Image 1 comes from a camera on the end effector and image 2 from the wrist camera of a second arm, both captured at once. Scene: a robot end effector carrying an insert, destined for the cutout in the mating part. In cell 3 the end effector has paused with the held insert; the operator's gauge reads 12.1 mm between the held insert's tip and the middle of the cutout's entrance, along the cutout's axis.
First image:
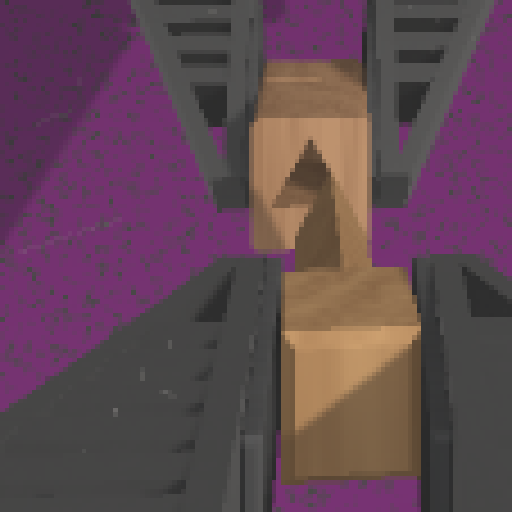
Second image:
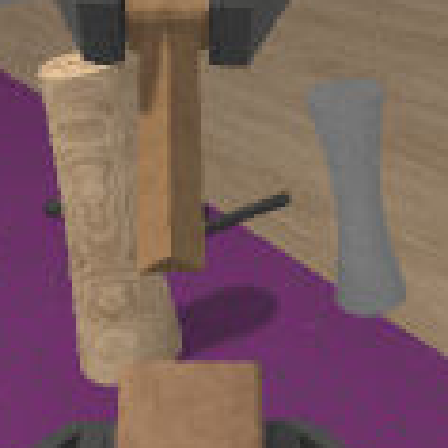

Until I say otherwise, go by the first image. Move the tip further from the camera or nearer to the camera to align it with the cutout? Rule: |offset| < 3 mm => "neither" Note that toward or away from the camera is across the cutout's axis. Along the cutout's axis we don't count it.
neither
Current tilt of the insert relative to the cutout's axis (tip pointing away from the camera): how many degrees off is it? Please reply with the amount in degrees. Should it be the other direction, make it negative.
+5.2
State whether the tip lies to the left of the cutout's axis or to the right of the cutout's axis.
Right
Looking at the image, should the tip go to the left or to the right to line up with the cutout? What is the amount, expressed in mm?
2.5 mm left
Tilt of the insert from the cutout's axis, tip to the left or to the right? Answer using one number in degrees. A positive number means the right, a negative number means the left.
-2.2
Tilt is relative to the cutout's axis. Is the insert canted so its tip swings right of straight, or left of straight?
Left
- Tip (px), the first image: [330, 213]
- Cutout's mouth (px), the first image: [310, 183]
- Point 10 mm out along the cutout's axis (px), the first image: [308, 219]
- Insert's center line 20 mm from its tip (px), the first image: [338, 284]
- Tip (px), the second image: [170, 267]
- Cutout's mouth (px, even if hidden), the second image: [190, 382]
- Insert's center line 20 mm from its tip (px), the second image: [169, 106]
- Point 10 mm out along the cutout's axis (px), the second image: [192, 290]
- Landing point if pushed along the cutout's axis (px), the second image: [167, 379]
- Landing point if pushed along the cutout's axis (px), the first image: [330, 170]
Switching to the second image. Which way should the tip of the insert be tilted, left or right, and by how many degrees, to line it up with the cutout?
Left, 2.3 degrees
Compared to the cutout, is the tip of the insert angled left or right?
Right.
